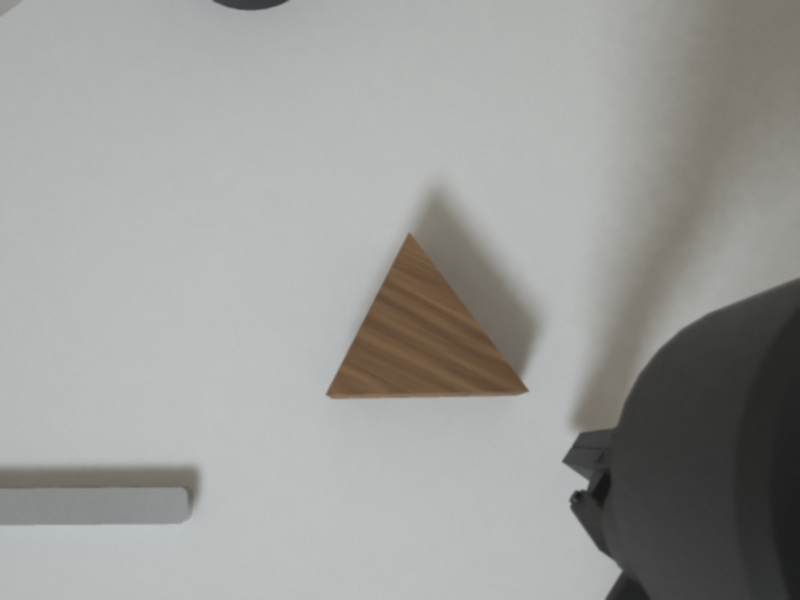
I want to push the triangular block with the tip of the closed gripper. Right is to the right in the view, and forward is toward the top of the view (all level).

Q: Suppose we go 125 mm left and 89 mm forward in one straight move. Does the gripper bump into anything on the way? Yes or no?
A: Yes
